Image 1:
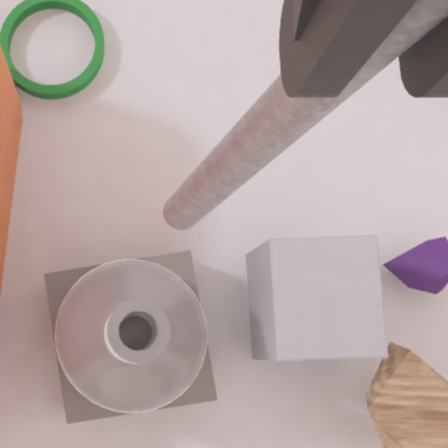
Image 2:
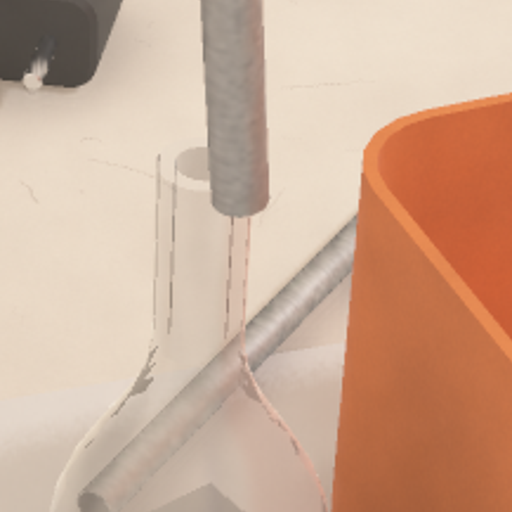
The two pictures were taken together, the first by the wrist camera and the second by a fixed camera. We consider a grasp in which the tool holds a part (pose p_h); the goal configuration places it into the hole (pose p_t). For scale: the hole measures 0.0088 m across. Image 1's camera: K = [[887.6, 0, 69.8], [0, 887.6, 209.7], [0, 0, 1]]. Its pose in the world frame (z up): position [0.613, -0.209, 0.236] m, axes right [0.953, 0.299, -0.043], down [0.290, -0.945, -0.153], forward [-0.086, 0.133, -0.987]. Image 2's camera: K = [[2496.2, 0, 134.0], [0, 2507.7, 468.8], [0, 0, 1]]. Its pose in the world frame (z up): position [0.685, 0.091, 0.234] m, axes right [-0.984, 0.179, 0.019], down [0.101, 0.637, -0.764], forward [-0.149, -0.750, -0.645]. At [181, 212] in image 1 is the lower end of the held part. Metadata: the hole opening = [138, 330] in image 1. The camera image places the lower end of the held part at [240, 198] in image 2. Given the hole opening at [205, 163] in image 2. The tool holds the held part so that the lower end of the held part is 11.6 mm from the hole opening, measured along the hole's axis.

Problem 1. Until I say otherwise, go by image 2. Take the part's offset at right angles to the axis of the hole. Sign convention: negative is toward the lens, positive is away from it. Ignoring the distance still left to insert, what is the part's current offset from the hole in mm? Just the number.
-25.8
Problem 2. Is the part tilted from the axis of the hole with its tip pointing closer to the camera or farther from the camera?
farther
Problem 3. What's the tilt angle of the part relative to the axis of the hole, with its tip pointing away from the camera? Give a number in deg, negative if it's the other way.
5
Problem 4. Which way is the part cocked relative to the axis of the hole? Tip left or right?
right
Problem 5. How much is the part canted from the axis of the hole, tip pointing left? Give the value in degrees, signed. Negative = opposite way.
-5
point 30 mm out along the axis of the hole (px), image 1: [143, 327]
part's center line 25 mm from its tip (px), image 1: [207, 186]
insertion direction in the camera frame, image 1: [0.04, 0.15, 0.99]
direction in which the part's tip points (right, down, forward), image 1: [-0.07, 0.19, 0.98]
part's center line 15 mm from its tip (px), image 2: [236, 107]
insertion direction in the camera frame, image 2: [-0.02, 0.76, 0.65]
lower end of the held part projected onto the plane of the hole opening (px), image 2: [236, 270]
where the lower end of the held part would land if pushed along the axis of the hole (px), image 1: [176, 220]
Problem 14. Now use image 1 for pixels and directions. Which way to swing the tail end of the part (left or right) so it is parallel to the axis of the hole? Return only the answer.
left
